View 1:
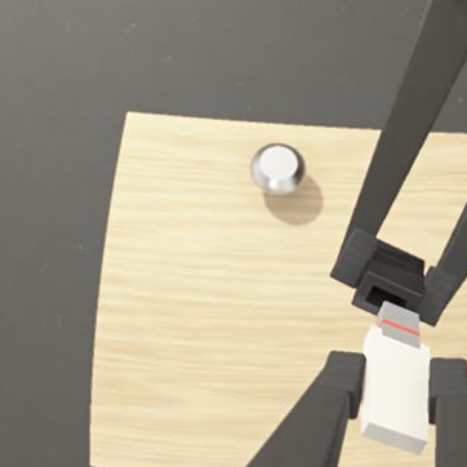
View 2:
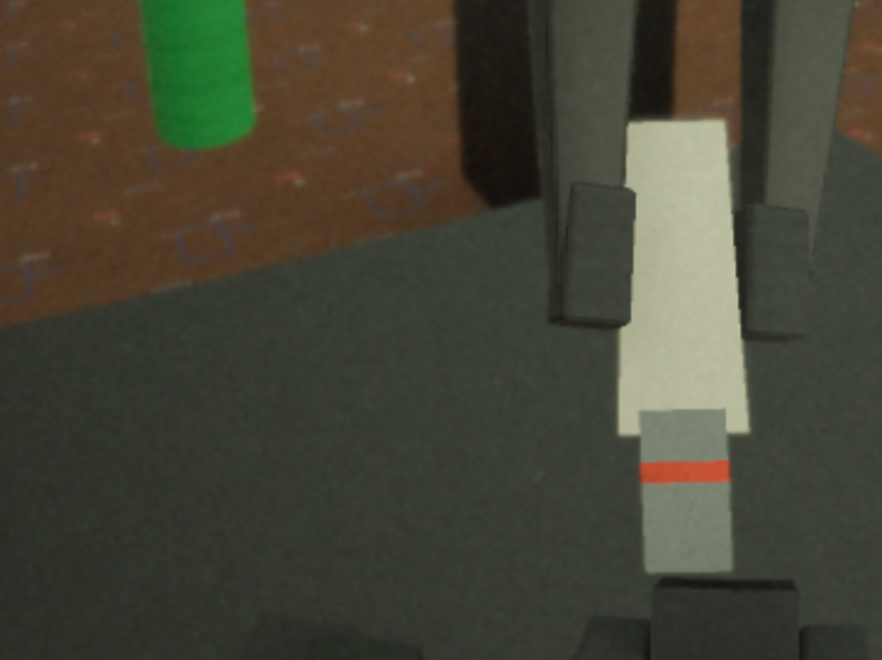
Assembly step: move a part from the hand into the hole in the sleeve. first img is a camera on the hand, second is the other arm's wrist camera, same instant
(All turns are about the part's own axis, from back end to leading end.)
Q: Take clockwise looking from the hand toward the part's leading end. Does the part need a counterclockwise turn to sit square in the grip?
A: Yes

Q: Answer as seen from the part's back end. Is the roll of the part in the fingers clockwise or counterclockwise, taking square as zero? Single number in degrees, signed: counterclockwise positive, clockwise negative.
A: -22

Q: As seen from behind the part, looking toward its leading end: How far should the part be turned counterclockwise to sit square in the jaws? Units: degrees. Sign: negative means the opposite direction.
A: 22
